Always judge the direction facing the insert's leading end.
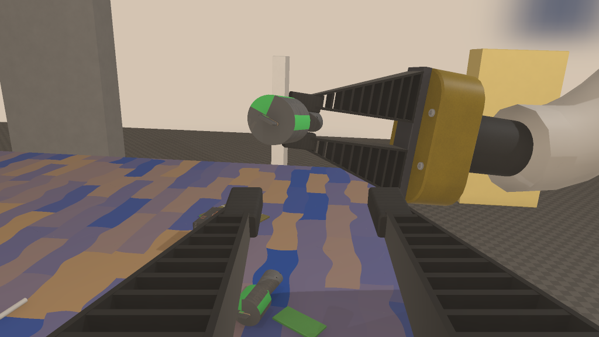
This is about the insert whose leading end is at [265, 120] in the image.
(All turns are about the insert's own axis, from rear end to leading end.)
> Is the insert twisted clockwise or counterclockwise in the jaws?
clockwise
